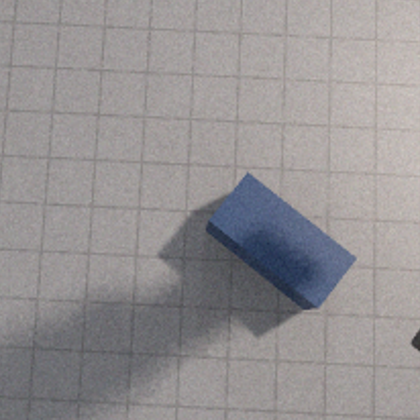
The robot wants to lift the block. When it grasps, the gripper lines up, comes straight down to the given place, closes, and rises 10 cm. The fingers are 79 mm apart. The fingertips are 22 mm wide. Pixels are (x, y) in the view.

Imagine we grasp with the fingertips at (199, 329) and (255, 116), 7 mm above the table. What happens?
It's held firmly, and lifts cleanly.
